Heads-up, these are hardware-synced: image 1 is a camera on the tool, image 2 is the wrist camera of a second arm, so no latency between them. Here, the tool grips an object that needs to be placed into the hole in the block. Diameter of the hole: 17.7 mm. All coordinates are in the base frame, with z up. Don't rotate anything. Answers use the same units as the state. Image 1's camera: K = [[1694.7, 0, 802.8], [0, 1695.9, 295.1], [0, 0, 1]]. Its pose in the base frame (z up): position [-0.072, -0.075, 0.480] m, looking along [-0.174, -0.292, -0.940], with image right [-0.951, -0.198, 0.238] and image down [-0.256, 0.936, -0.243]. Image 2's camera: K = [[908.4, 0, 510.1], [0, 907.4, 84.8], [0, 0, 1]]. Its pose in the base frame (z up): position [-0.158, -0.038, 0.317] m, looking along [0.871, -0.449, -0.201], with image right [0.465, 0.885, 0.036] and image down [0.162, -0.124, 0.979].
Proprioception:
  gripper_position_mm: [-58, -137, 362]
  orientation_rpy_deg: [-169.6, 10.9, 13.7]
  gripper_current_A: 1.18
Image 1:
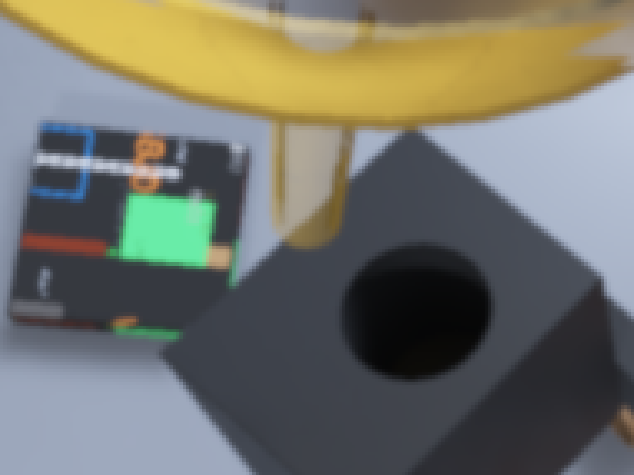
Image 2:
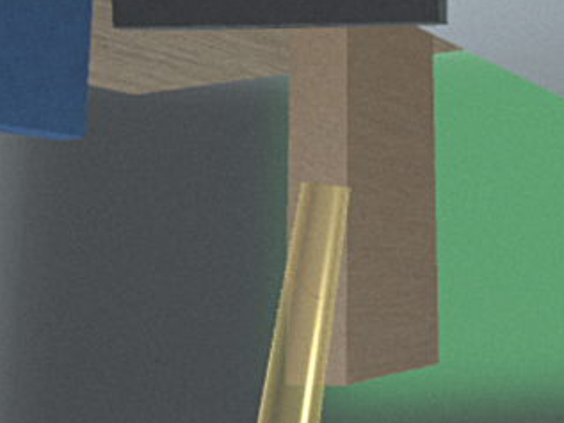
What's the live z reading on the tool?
362
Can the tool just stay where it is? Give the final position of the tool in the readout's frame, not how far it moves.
[-58, -137, 362]
